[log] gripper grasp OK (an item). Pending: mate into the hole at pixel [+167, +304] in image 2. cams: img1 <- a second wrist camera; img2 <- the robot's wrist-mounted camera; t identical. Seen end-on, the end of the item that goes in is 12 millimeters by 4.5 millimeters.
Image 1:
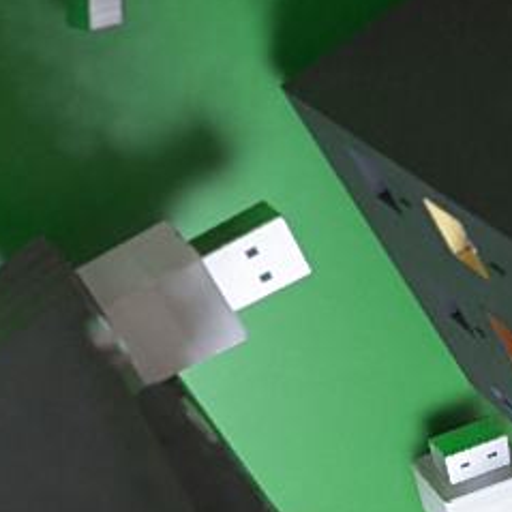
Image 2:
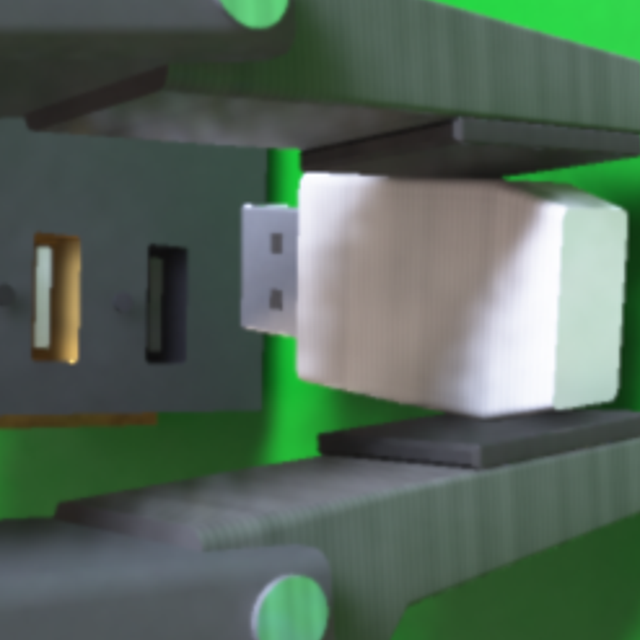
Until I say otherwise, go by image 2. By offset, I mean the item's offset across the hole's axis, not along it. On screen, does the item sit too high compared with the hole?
Yes
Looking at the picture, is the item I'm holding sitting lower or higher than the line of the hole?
higher
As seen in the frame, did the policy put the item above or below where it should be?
Above
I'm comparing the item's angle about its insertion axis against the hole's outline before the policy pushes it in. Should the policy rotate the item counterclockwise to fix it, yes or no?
No.
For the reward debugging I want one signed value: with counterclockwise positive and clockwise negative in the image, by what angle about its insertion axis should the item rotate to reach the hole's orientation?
-6°
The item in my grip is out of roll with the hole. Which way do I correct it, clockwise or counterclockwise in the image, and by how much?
Clockwise, by 6°.
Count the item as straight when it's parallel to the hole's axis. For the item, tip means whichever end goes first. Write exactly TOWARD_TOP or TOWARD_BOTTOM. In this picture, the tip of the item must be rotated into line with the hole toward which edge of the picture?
TOWARD_BOTTOM
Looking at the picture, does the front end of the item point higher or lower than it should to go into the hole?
higher
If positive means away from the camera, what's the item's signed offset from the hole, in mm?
+3.1 mm
